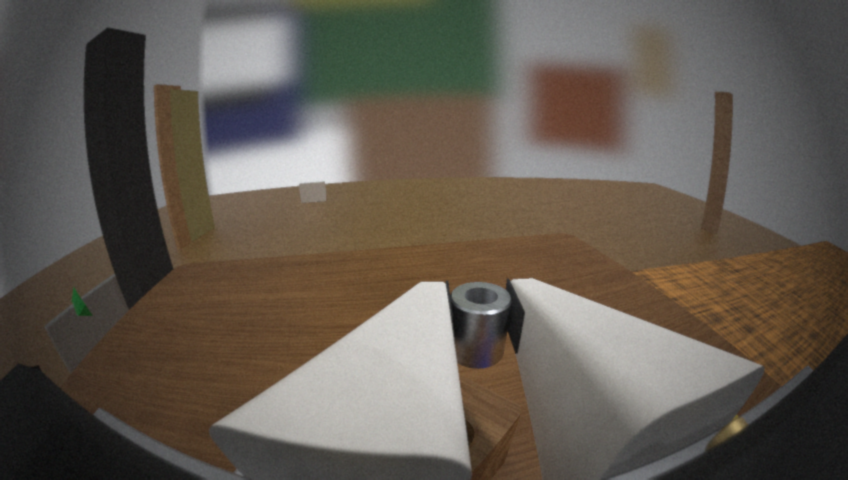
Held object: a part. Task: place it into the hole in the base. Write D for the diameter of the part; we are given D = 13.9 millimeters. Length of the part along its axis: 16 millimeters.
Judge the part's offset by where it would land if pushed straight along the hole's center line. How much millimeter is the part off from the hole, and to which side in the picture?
5 mm to the right
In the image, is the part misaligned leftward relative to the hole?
No
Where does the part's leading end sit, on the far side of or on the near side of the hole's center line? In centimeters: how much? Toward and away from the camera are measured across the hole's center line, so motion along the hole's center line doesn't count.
far side, 0.2 cm
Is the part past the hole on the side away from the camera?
Yes
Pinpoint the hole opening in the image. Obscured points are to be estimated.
(450, 431)
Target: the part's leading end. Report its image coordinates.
(476, 349)
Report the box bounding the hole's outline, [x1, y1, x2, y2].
[427, 413, 474, 450]
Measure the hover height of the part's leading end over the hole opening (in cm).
3.5 cm
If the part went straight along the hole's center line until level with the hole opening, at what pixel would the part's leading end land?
(467, 428)
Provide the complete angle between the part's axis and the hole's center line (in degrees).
2°
